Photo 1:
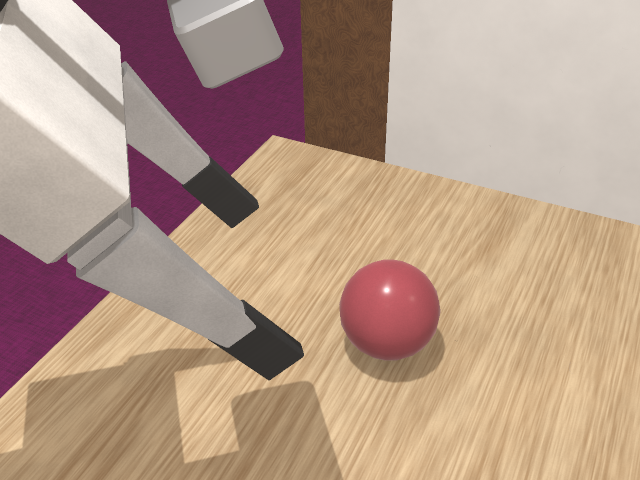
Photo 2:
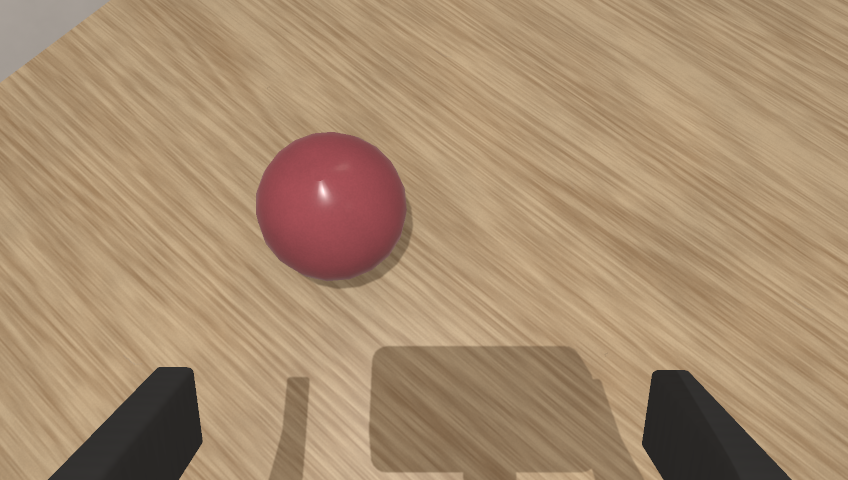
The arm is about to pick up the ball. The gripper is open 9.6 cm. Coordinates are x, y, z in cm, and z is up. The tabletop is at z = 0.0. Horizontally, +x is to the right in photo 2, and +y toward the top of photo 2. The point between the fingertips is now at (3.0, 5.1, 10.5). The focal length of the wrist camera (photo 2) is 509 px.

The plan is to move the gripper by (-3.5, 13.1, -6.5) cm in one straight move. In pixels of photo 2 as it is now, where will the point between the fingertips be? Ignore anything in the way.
(340, 81)

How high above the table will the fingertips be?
4.0 cm

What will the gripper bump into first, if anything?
Nothing
